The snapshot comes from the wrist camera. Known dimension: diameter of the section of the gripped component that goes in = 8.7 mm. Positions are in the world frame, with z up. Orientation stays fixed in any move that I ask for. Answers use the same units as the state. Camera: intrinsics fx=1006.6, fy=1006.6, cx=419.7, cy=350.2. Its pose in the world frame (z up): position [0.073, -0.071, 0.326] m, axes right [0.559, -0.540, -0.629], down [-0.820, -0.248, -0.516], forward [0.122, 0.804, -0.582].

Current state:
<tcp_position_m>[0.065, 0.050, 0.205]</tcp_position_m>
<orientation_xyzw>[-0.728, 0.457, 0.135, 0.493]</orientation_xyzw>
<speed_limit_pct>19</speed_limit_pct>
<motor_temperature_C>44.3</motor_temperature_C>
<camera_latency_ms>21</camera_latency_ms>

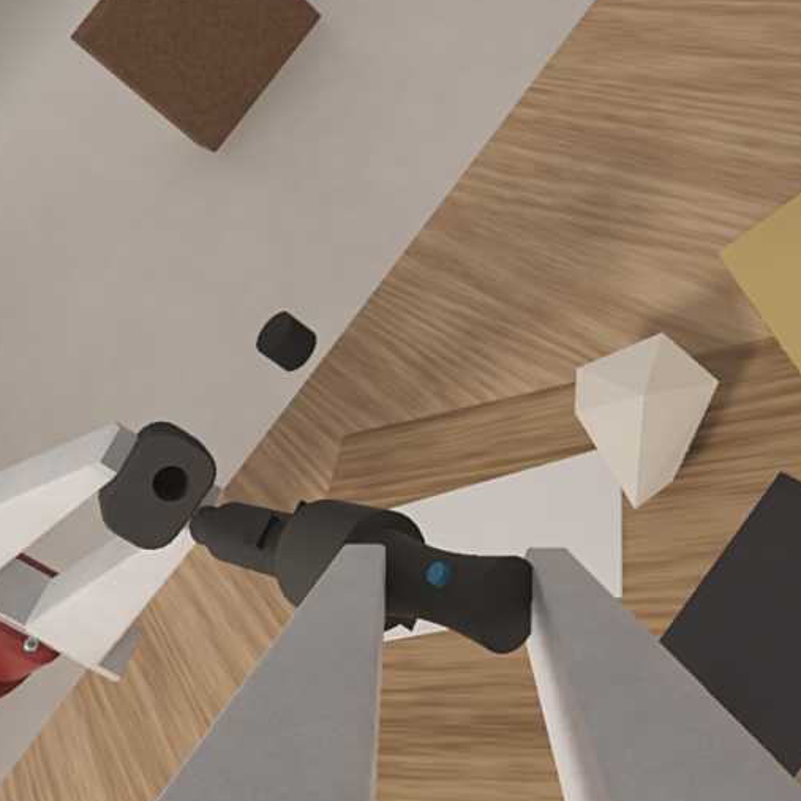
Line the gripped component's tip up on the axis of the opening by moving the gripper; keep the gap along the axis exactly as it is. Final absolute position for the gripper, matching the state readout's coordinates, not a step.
[0.063, 0.051, 0.207]

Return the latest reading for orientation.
[-0.728, 0.457, 0.135, 0.493]
